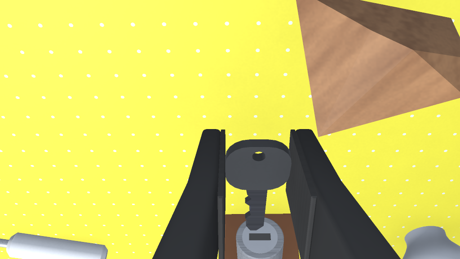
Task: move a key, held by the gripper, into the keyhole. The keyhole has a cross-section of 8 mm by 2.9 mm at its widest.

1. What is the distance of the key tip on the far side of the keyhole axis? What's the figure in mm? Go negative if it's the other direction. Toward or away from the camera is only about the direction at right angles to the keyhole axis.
1
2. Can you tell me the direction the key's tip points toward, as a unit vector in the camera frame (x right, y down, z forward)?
[0.00, 0.73, 0.68]
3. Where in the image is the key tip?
[253, 227]
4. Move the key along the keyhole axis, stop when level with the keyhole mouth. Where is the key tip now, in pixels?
[253, 234]
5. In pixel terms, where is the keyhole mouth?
[259, 236]
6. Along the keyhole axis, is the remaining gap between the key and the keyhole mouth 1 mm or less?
no
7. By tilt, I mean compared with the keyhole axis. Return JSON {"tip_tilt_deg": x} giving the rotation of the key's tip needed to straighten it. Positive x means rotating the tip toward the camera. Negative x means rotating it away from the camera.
{"tip_tilt_deg": -2}
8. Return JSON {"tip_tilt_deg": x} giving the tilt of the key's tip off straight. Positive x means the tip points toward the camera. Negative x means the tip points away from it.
{"tip_tilt_deg": 2}
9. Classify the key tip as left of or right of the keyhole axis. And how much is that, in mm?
left, 3 mm
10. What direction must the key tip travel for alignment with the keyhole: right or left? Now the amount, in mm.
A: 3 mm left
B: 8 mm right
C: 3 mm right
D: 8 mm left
C
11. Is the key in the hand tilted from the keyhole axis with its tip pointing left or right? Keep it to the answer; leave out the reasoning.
left
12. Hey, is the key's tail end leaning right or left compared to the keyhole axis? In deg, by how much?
right, 3°
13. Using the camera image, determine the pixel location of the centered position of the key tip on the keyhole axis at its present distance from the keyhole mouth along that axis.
[259, 230]
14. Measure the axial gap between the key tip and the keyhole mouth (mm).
5 mm
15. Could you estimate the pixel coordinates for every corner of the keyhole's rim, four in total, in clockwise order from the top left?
[249, 233], [270, 233], [270, 240], [249, 240]
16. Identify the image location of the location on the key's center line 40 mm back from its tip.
[258, 152]
